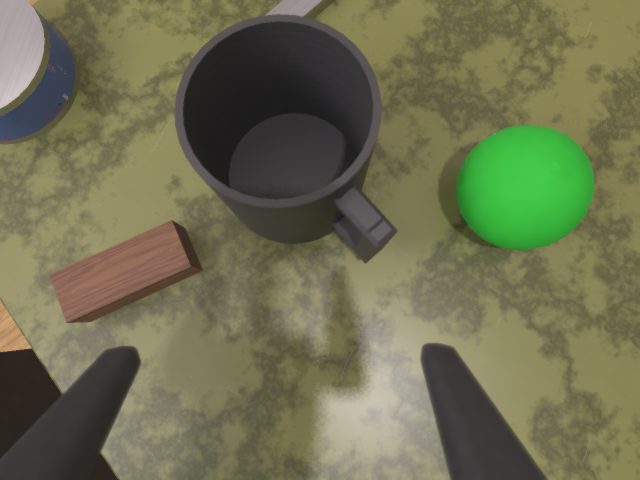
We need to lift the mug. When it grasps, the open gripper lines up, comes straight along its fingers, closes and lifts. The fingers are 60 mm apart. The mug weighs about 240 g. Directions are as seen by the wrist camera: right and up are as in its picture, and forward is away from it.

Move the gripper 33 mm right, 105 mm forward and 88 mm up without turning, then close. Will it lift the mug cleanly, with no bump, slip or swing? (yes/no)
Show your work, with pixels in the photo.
Open fingertips: (308, 102) and (438, 100)
Their height above the table: 70 mm
Way in: clear.
The fingers overlap it by 26 mm from their tips.
Width at the pads: 4 mm
Once gripped, the pads press on it about 10° from head-on.
Weight: about 240 g
Center of mass: (295, 161)
The pads can hold that.
Answer: yes
